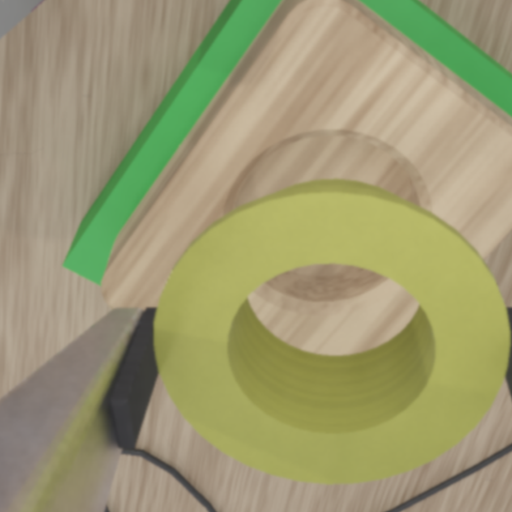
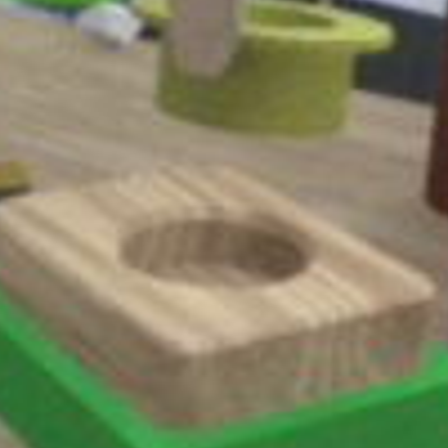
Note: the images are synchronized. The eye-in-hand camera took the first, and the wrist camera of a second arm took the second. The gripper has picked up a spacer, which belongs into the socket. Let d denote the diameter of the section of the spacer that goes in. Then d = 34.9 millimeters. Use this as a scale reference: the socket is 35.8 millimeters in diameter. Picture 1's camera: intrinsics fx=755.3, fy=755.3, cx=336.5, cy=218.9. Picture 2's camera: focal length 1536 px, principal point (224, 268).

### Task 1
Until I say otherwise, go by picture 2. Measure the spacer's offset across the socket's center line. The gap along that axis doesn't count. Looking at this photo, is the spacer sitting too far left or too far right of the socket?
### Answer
It's sitting too far right.
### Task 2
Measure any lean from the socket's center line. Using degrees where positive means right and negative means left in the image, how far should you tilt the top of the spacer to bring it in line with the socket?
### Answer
-3.3°
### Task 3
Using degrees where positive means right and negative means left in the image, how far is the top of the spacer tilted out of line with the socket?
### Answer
3.3°
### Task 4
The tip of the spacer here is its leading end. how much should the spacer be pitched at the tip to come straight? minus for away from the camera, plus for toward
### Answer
-5.9°
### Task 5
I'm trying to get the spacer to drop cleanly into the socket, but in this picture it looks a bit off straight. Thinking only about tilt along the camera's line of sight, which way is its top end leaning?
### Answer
Away from the camera
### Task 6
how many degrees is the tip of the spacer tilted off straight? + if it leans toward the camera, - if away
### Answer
+5.9°
